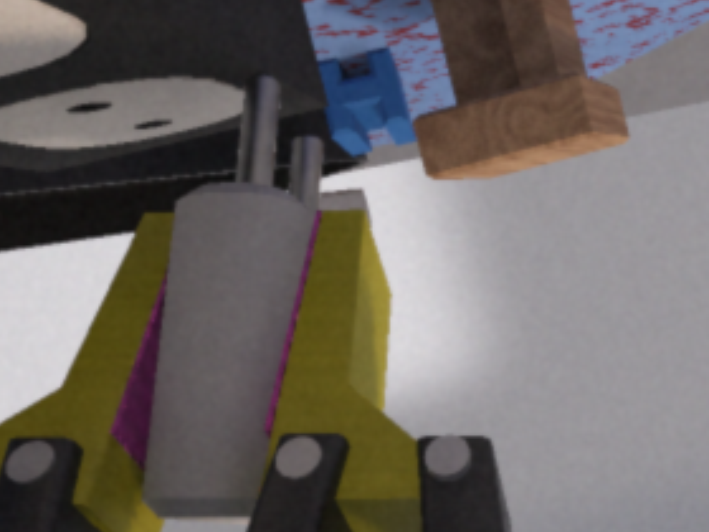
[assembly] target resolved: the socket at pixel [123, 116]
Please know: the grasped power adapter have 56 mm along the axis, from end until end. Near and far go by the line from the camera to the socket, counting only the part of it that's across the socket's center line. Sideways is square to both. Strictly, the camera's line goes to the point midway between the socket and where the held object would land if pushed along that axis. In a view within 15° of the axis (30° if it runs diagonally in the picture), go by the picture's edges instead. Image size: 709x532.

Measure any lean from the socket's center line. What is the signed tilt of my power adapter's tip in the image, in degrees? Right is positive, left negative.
18°

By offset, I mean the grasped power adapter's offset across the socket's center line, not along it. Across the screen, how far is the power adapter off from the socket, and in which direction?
20.7 mm to the right

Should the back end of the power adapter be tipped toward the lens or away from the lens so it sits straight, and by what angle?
Away from the lens, 14°

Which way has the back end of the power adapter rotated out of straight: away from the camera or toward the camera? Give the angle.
Toward the camera, 14°

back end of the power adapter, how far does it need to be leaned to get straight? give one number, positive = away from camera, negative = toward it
+14°
